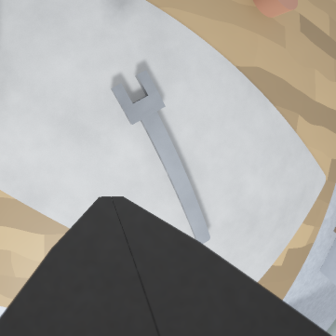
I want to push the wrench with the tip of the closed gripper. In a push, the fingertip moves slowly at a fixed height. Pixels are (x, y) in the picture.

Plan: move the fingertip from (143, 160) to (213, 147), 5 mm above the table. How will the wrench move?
It slides, and turns clockwise by about 35° (seen from above).
